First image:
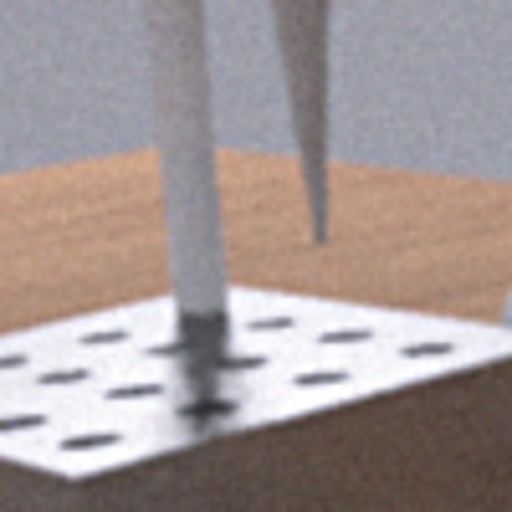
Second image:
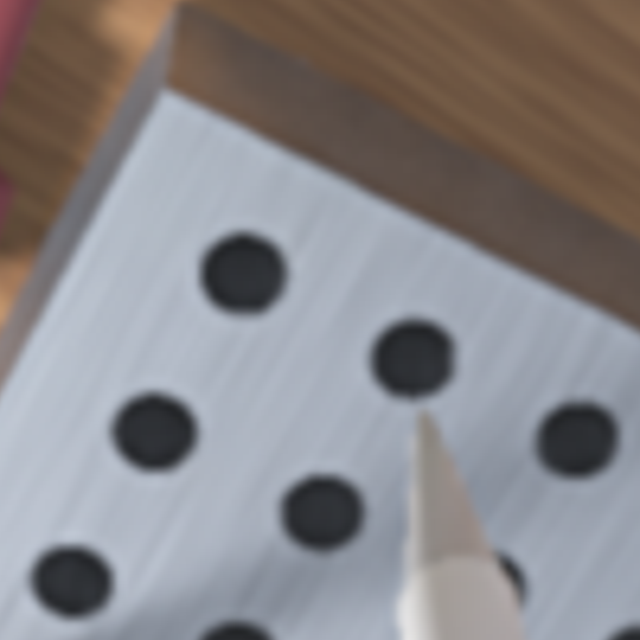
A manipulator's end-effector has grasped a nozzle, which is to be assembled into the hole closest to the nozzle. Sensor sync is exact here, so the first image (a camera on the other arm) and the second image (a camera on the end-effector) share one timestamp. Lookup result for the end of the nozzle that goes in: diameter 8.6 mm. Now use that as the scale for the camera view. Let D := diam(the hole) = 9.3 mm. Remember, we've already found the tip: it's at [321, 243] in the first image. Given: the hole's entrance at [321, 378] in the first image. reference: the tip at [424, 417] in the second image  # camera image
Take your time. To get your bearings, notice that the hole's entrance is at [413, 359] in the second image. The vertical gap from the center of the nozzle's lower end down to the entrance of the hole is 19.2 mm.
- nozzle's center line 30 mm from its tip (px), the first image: [302, 29]
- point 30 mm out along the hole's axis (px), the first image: [302, 167]
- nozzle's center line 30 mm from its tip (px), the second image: [450, 564]
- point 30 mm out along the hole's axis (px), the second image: [434, 484]
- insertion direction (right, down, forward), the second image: [-0.12, -0.30, 0.95]
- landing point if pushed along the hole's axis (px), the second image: [411, 342]
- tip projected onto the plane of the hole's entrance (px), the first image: [334, 377]

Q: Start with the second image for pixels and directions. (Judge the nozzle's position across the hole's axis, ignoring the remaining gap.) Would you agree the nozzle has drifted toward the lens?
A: Yes
